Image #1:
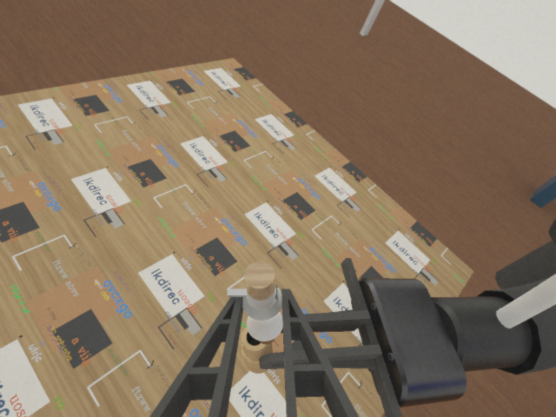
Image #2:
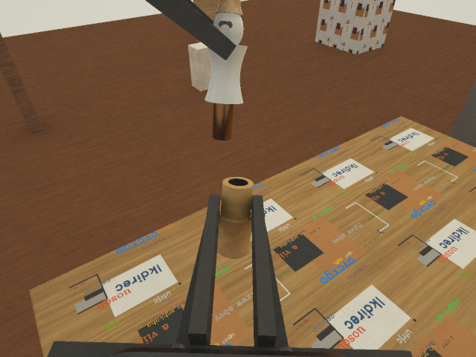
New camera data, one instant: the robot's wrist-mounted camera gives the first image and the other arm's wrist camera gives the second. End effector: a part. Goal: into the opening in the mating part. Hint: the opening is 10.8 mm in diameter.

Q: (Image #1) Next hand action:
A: Move the part 6.4 mm left and 10.1 mm to the far side. Then push it straight in.
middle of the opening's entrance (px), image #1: (255, 336)
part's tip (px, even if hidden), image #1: (266, 335)
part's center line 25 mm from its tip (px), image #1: (264, 316)
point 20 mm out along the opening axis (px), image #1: (252, 323)
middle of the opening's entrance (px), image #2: (238, 182)
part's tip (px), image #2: (221, 138)
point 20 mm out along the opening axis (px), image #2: (241, 145)
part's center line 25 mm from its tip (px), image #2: (225, 84)
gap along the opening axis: 25.1 mm
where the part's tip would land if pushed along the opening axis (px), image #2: (219, 185)
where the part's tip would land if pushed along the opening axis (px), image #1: (268, 351)

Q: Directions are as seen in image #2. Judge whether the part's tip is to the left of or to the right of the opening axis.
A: left

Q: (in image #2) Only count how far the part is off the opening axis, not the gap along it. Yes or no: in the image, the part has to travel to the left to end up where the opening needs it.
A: No
